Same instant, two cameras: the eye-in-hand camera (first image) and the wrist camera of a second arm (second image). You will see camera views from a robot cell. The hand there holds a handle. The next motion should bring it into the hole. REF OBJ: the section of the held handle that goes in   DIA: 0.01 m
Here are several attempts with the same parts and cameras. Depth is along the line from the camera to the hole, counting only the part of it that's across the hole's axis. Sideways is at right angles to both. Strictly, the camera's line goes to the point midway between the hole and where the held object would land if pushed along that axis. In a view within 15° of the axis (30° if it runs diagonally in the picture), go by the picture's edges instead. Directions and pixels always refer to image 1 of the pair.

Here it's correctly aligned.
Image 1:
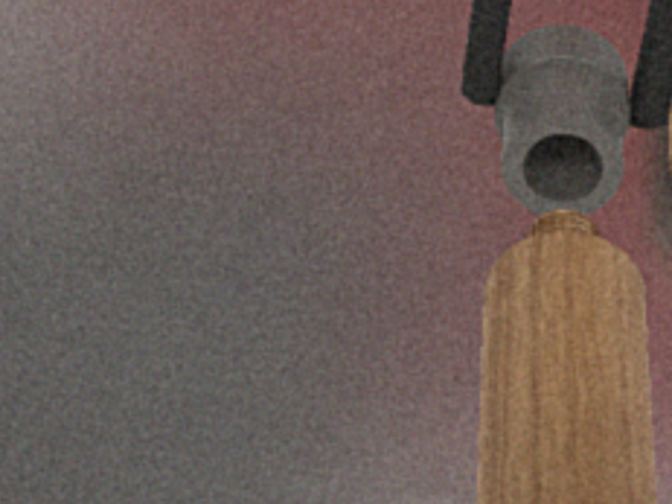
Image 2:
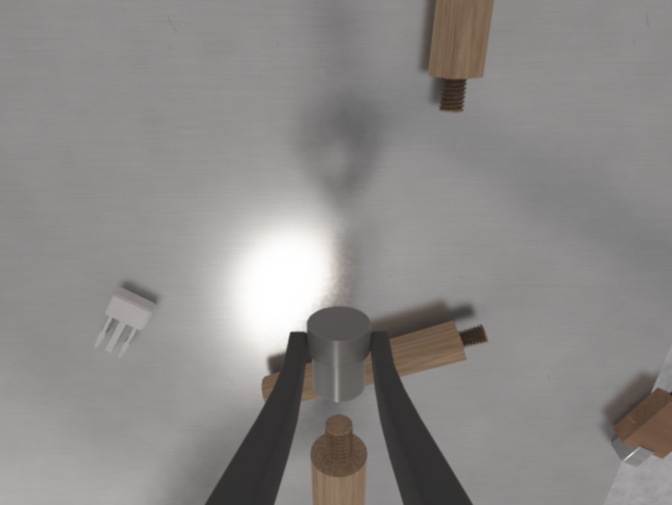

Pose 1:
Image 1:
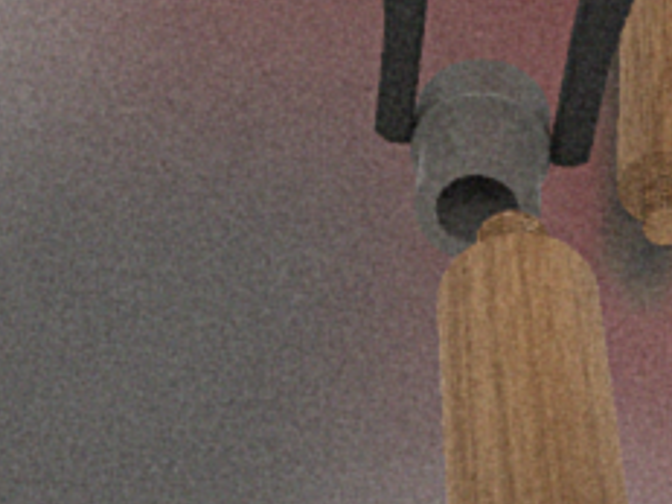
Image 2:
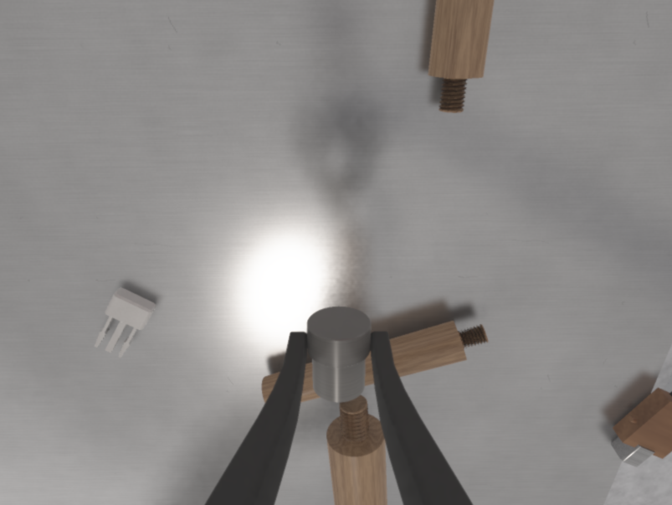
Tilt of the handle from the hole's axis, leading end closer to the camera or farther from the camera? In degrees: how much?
0 deg
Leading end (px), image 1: (512, 239)

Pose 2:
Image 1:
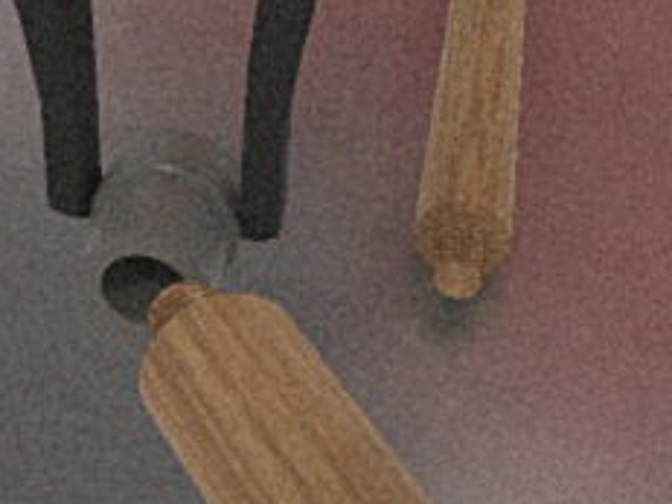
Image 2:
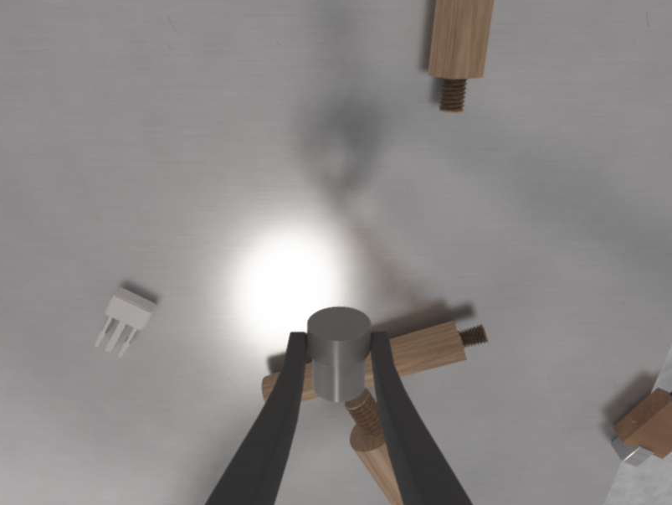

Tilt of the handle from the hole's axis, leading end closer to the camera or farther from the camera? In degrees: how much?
Farther, 15 deg
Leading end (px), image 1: (183, 312)

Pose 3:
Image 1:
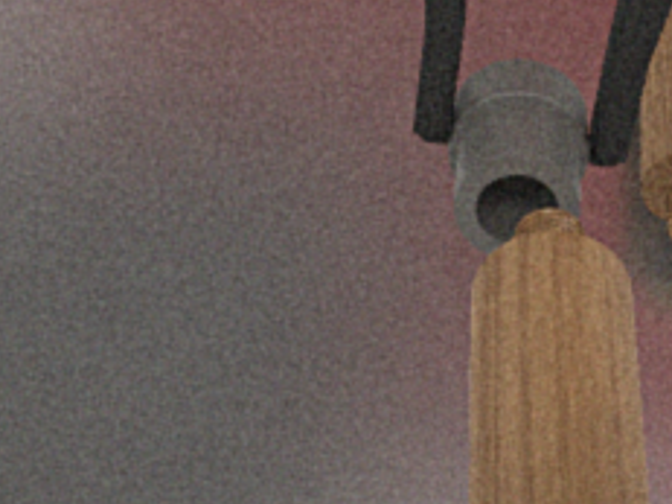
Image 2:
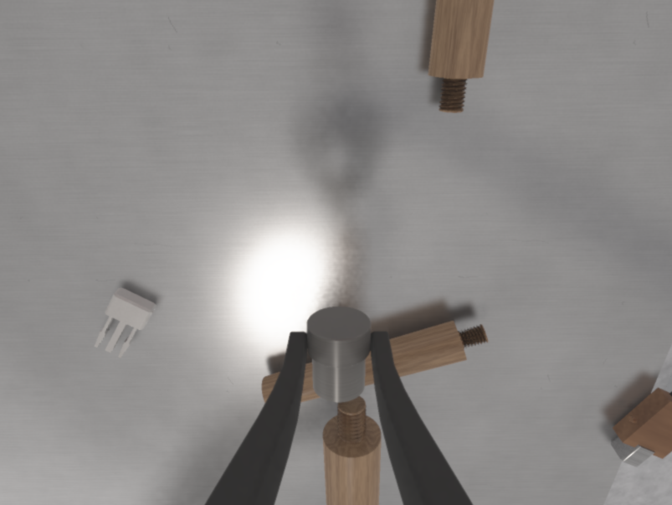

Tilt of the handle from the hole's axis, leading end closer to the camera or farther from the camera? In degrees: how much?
0 deg
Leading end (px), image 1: (549, 236)

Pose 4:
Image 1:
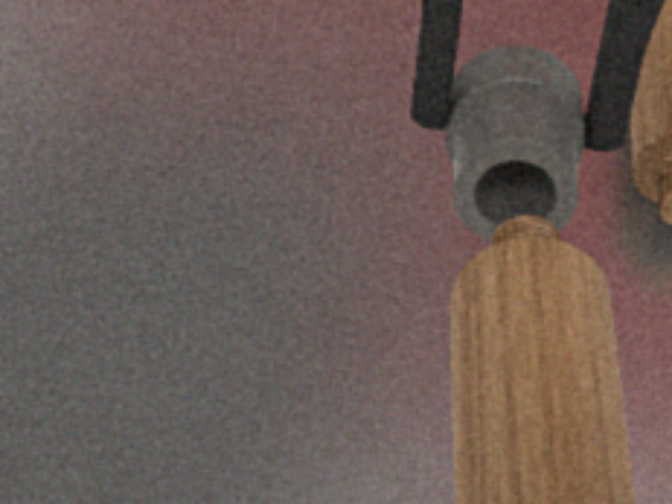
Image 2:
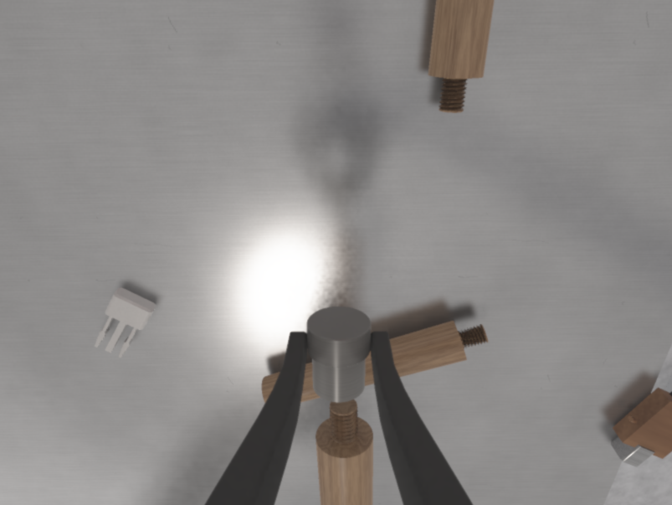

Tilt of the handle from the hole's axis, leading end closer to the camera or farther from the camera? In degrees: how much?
Farther, 2 deg
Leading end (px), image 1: (526, 244)
